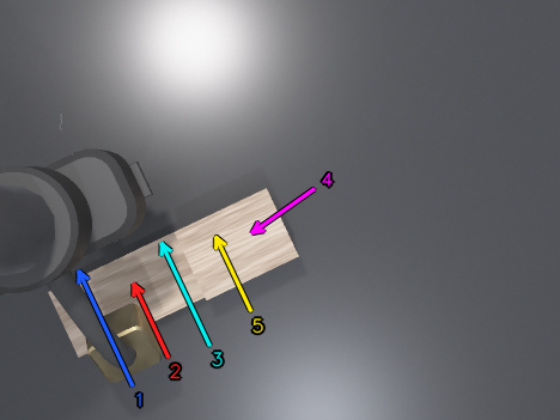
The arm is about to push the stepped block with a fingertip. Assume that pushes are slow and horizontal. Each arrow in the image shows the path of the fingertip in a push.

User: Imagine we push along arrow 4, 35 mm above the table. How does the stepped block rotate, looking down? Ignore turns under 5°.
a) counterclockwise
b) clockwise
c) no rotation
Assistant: c
